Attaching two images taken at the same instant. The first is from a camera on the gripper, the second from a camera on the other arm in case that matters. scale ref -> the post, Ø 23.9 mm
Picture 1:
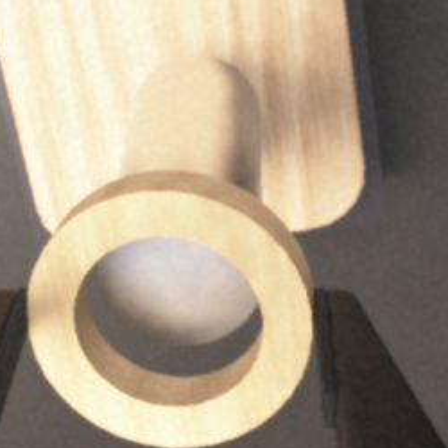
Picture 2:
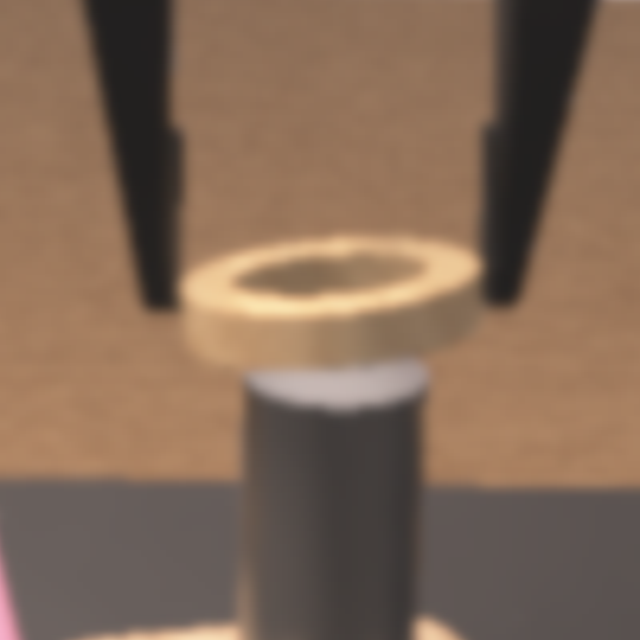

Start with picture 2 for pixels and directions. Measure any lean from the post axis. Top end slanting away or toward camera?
away
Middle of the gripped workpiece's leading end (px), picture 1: (176, 296)
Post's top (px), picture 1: (180, 276)
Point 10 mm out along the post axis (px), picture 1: (176, 316)
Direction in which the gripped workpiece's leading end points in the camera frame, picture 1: [0.09, -0.30, 0.95]
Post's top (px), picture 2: (335, 372)
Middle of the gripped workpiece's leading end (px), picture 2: (334, 330)
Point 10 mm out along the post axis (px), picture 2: (337, 297)
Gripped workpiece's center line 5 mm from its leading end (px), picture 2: (331, 292)
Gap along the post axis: 0.55 cm
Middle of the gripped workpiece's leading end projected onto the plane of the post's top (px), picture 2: (333, 371)
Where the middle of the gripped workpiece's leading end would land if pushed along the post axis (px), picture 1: (178, 274)
